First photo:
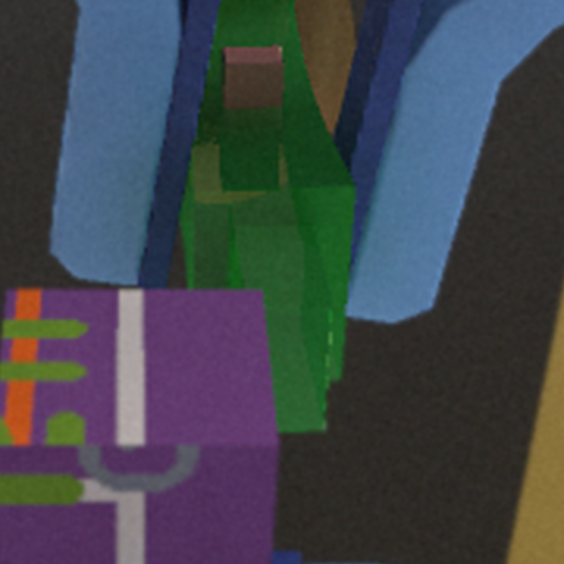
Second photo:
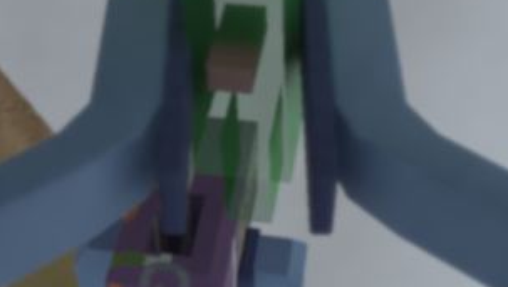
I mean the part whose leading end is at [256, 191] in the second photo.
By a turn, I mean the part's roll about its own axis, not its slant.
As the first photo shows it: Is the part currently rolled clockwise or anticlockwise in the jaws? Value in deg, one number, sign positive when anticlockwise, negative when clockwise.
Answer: 9.7
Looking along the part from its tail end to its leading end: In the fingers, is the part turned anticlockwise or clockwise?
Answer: clockwise
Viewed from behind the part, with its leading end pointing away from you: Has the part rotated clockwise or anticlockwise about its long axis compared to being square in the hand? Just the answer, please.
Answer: clockwise
